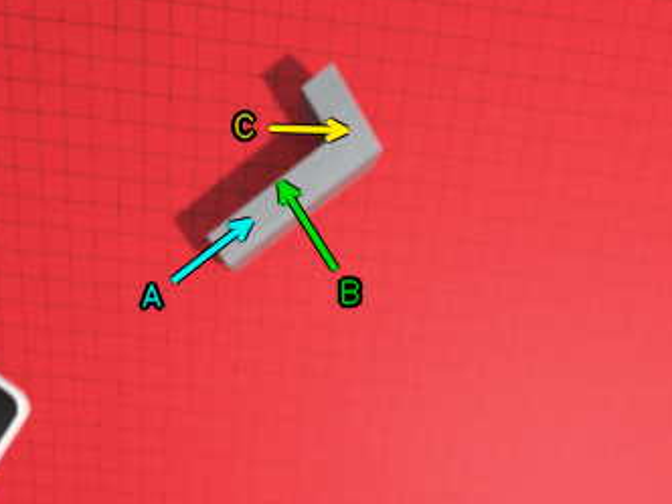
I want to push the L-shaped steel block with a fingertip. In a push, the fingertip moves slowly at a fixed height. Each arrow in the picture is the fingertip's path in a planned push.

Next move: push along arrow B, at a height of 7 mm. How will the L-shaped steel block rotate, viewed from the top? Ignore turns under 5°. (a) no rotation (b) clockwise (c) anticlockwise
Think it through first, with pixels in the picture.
The push goes from (334, 267) to (281, 184).
In the picture, it goes mostly up.
The center of mass is at (301, 182).
The push's line passes left of the center of mass.
Pushing up, left of the center of mass, turns it clockwise.
Answer: b
